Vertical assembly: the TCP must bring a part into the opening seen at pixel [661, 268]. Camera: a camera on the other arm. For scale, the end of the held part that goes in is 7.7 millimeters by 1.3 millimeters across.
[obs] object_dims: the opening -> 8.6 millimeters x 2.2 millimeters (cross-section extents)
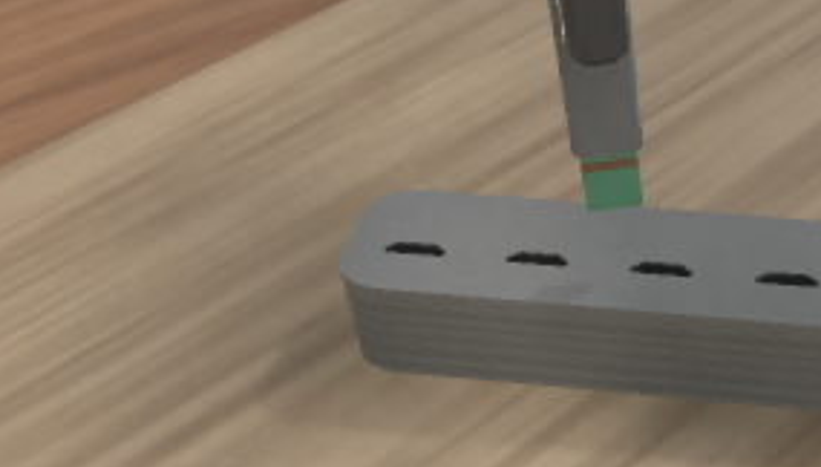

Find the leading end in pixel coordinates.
x=614, y=205

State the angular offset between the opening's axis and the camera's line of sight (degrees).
55

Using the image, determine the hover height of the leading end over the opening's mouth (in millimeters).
8.4

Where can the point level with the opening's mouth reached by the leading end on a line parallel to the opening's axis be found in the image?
x=618, y=258

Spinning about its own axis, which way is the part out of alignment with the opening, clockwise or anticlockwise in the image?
It's out anticlockwise.

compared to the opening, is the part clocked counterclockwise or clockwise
counterclockwise

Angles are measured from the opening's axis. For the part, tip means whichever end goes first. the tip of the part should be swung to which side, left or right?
left

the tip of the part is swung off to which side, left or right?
right

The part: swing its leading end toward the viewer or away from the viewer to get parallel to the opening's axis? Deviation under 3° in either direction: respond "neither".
toward

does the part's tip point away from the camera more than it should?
yes

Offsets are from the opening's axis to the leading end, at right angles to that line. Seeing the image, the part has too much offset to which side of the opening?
The left

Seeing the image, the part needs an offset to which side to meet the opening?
The right

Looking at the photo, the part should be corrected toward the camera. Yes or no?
Yes

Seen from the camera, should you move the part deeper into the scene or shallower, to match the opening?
Shallower
